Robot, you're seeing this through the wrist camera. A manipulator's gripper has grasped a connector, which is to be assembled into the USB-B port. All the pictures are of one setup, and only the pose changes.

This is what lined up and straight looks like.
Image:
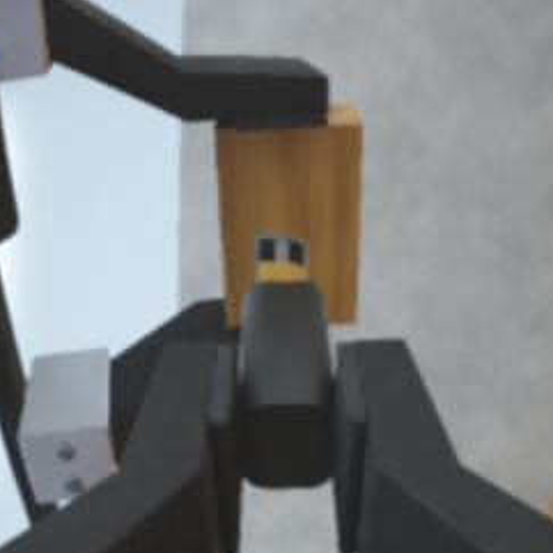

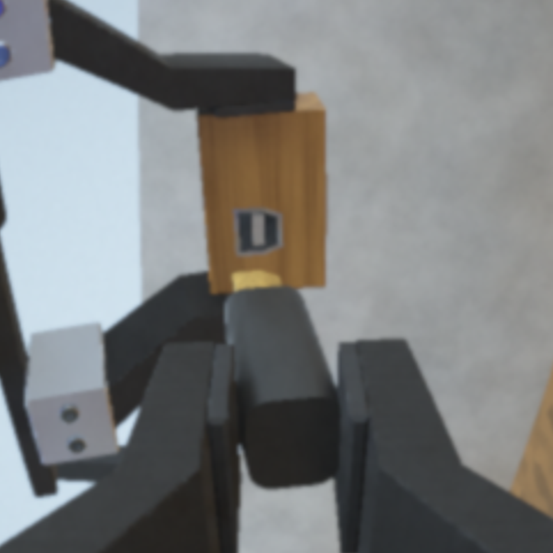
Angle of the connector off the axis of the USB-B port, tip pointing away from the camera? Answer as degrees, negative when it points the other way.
2
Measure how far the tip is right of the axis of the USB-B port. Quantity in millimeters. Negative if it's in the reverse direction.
-2
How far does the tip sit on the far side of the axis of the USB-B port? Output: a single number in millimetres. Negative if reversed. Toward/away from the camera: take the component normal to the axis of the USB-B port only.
0
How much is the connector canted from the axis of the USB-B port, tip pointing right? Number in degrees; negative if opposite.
-3
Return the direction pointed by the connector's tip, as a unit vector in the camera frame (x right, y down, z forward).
[-0.10, -0.55, 0.83]
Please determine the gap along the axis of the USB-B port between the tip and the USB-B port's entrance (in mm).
26

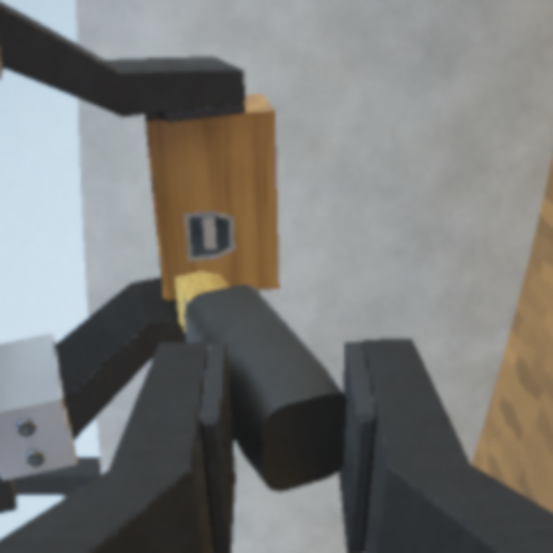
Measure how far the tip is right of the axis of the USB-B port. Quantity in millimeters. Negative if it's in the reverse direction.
-4
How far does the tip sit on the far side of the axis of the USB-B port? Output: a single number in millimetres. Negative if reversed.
-2
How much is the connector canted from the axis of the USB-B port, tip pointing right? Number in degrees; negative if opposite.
-13
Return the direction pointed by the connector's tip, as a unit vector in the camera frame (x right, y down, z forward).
[-0.36, -0.53, 0.77]
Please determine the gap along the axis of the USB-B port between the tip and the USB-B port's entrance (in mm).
27

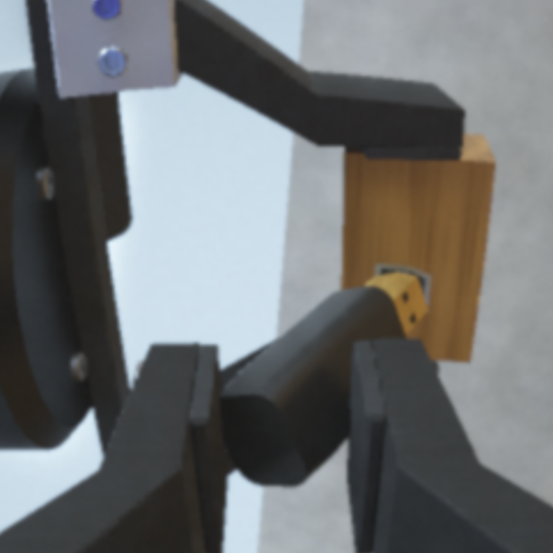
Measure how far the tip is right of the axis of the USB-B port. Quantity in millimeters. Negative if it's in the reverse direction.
0
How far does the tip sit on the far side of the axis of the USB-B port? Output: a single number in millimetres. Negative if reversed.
-3
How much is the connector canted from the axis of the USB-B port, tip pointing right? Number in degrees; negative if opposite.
24
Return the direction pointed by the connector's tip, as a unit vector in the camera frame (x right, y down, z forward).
[0.56, -0.51, 0.65]
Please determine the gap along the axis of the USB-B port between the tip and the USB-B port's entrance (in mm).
8

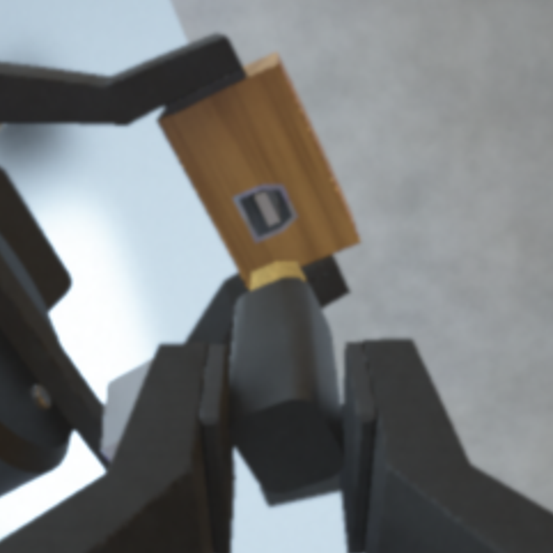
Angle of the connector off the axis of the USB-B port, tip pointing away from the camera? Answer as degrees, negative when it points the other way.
-1
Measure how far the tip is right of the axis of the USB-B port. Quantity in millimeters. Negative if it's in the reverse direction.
2
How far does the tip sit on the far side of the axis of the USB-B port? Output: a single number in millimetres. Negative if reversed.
5
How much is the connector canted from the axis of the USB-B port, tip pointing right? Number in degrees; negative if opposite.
0
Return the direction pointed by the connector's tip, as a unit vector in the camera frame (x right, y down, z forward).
[0.02, -0.59, 0.81]
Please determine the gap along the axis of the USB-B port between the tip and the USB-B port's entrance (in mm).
20

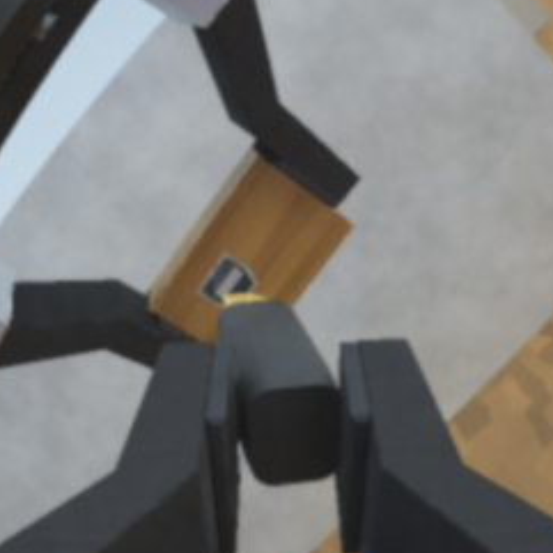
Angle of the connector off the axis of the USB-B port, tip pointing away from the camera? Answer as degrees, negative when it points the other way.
-1
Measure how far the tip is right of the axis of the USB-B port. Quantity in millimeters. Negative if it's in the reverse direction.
1
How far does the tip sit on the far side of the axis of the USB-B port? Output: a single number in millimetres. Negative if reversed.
-1
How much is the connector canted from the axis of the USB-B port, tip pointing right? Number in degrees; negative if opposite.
-2
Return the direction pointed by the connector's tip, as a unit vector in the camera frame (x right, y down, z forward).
[-0.14, -0.44, 0.89]
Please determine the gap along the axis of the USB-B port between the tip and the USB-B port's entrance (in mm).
24
